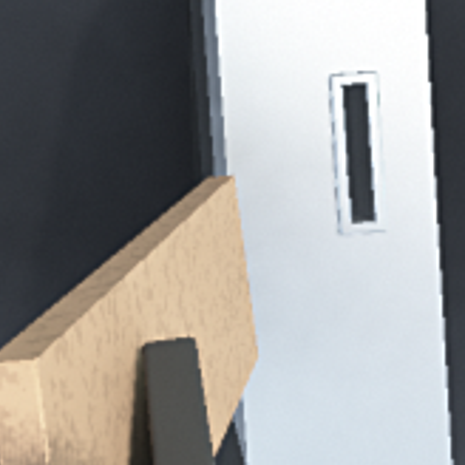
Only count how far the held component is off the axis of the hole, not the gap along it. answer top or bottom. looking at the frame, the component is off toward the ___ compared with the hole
bottom

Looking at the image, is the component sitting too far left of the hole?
Yes

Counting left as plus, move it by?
-22.6 mm

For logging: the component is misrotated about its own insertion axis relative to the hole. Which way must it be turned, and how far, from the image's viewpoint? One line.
clockwise 4 degrees

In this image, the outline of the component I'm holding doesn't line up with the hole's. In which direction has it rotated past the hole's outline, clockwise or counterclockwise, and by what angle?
Counterclockwise, 4°.

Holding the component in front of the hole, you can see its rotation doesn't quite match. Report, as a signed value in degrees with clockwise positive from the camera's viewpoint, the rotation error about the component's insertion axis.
-4 degrees

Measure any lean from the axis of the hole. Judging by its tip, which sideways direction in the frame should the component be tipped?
Left
